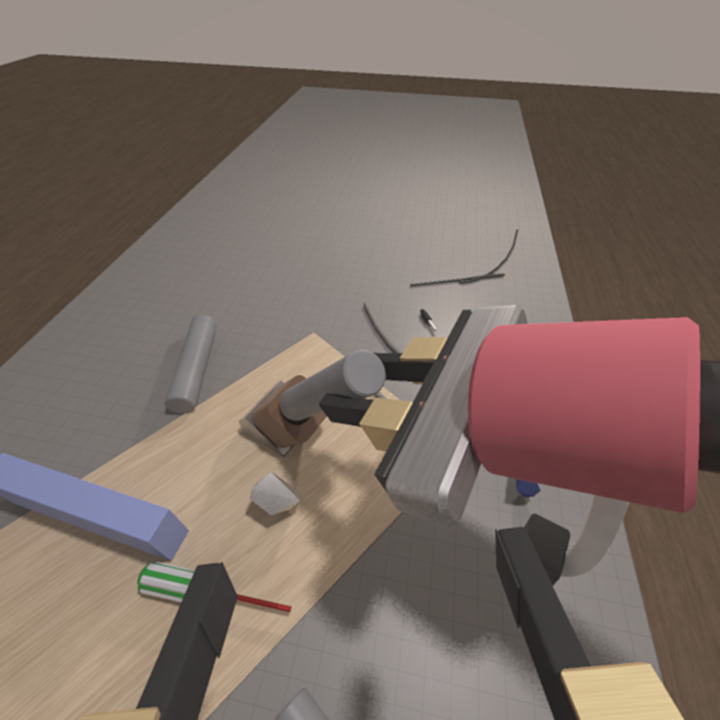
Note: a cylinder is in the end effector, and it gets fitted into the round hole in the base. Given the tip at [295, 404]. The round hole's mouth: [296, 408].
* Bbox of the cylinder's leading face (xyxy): [280, 389, 309, 418]
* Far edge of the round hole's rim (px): [310, 402]
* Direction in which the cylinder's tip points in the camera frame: [-0.48, 0.25, 0.84]
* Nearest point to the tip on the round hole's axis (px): [299, 407]
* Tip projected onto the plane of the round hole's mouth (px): [292, 405]

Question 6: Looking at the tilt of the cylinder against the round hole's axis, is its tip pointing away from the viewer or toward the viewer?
Away

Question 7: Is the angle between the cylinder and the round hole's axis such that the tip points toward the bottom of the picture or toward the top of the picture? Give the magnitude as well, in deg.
Up, 1°

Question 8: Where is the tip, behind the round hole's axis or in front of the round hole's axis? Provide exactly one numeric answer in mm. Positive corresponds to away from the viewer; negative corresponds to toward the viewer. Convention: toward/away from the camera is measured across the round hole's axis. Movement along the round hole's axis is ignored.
-2

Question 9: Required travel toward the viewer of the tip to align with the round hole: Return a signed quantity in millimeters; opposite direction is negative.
-2
